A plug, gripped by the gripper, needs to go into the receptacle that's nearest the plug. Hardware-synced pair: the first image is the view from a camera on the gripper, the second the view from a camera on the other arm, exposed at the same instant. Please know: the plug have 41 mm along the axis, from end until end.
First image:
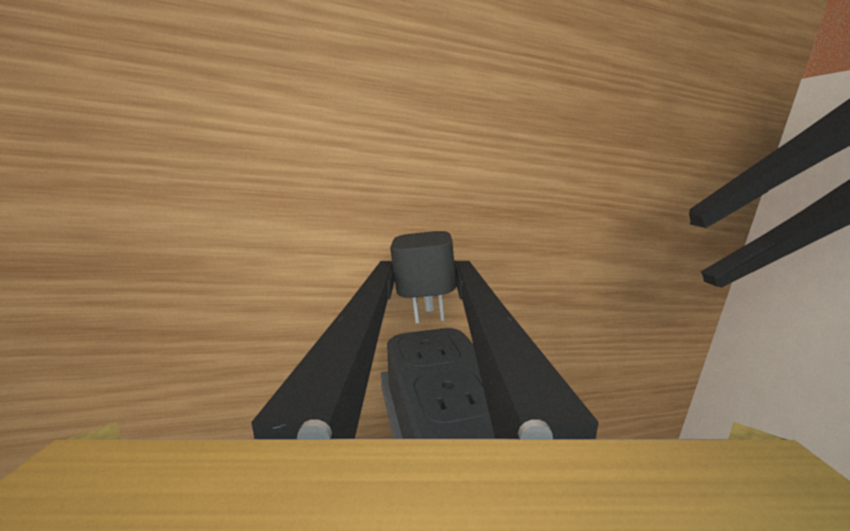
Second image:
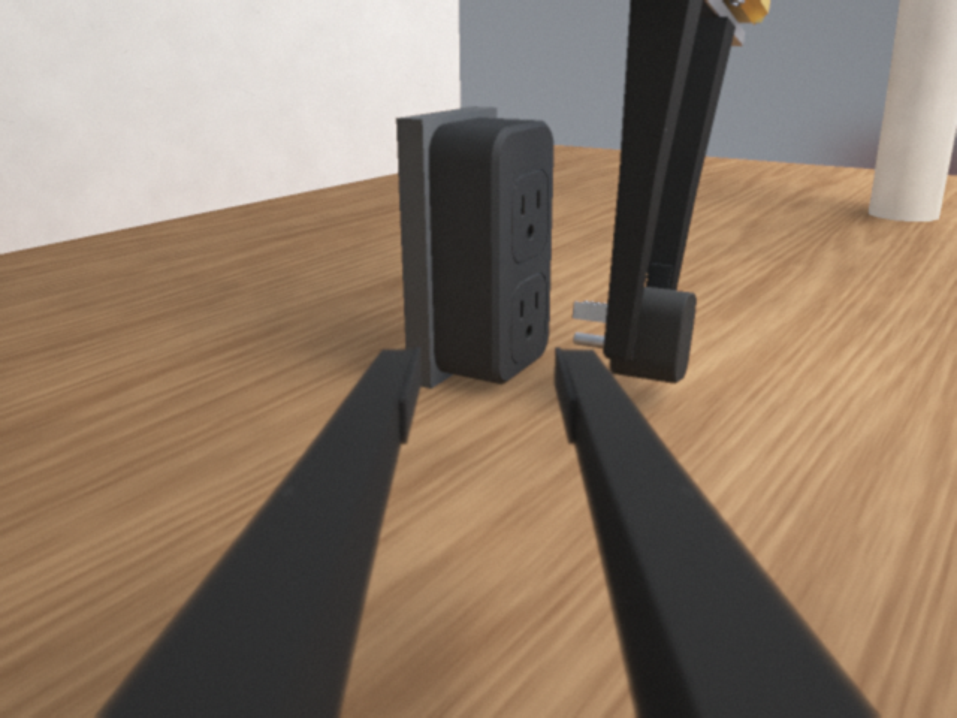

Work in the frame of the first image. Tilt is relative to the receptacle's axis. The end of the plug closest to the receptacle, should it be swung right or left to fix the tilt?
It should be swung left.

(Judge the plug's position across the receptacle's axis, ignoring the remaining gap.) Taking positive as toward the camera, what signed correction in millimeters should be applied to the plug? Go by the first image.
-1.3 mm

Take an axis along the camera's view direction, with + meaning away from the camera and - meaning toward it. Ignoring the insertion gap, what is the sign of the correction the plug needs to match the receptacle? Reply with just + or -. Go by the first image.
+

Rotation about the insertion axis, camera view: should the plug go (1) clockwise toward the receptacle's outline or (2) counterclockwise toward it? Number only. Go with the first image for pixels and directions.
2

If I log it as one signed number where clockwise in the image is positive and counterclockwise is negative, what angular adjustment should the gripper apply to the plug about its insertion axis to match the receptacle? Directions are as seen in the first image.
-15°

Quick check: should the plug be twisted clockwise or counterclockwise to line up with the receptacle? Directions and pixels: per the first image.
counterclockwise
